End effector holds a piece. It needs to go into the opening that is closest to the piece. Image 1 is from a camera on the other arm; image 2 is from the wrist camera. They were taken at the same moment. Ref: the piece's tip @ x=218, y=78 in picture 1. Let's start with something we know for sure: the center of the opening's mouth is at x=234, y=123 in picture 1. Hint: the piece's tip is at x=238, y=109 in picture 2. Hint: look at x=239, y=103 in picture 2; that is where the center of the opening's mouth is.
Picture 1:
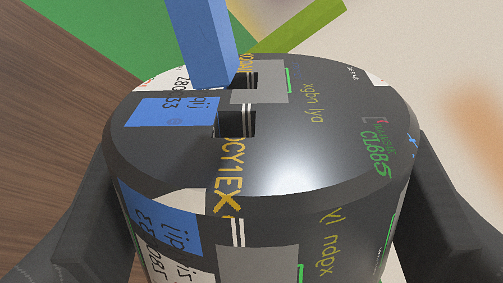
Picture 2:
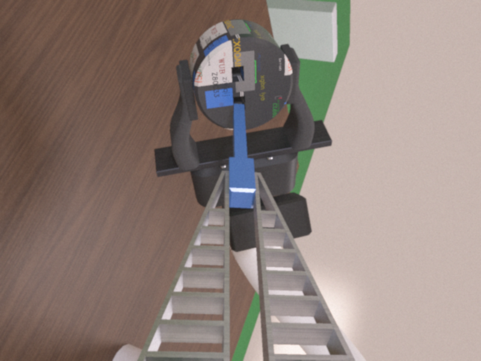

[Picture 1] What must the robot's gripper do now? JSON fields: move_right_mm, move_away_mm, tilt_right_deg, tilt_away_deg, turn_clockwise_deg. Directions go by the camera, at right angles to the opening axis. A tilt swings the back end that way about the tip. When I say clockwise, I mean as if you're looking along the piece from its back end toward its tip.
{"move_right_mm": 2.0, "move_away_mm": -0.8, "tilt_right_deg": 10, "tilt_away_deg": -1, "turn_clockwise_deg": -8}
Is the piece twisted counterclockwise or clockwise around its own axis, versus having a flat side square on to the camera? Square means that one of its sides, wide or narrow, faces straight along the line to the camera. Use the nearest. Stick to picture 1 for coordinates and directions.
clockwise
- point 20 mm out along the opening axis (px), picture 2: x=246, y=121
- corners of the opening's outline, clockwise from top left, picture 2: x=233, y=97, x=244, y=95, x=245, y=109, x=233, y=110
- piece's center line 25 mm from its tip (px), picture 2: x=239, y=134
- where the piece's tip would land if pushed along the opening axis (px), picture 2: x=235, y=103
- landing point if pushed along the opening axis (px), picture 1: x=222, y=121
